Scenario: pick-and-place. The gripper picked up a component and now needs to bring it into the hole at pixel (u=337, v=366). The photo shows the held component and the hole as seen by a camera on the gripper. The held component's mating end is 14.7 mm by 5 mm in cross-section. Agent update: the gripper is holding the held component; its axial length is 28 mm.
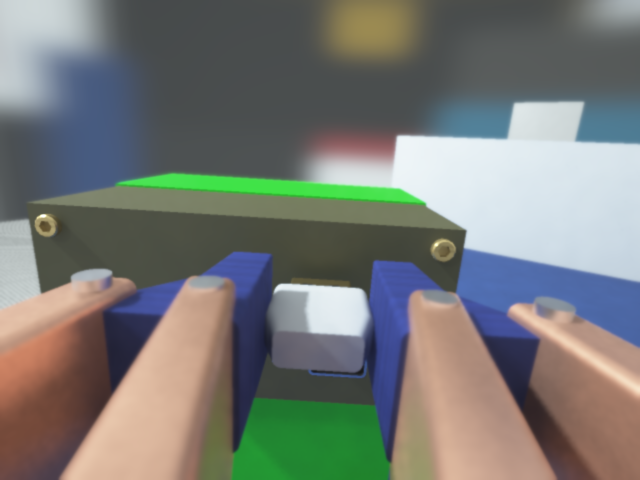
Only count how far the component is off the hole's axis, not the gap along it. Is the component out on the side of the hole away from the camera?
No
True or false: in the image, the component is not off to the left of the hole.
False
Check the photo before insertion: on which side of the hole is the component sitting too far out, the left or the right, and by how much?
The left, 4 mm
